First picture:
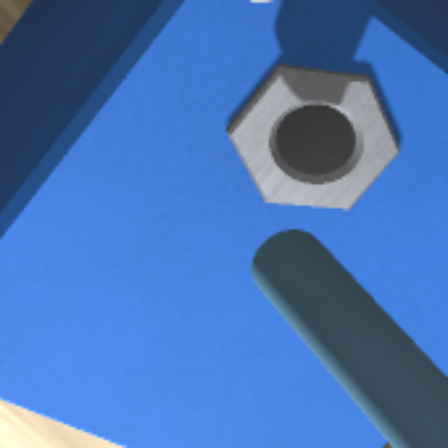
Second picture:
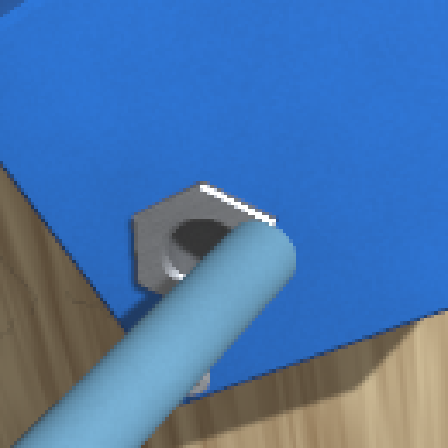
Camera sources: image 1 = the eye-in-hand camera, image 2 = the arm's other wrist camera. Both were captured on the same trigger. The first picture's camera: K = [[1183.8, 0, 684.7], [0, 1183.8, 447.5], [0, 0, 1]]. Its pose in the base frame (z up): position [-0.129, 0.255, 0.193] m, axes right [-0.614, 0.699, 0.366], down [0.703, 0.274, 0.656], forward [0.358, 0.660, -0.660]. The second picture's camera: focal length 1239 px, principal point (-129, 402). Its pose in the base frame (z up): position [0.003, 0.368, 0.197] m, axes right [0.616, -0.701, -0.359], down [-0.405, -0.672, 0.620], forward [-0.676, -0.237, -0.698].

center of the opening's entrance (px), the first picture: (317, 143)
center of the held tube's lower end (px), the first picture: (288, 263)
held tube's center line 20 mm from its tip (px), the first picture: (364, 348)
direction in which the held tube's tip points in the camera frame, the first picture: [-0.61, -0.57, 0.55]
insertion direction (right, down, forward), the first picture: [-0.37, -0.66, 0.66]
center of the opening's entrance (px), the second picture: (202, 255)
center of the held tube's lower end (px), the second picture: (259, 255)
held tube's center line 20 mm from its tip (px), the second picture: (185, 333)
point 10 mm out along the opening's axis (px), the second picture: (189, 296)
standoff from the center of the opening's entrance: 11.2 mm
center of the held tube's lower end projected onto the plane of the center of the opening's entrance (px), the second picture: (271, 209)
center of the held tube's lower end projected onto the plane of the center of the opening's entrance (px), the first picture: (276, 215)
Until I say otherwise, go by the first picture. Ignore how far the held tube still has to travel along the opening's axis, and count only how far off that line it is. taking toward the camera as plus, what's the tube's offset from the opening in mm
-8.8 mm
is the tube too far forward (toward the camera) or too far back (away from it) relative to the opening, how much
too far back, 8.8 mm
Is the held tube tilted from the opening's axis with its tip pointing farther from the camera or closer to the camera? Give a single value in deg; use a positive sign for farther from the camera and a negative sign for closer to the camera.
-1
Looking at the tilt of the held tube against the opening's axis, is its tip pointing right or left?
left
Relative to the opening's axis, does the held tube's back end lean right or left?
right
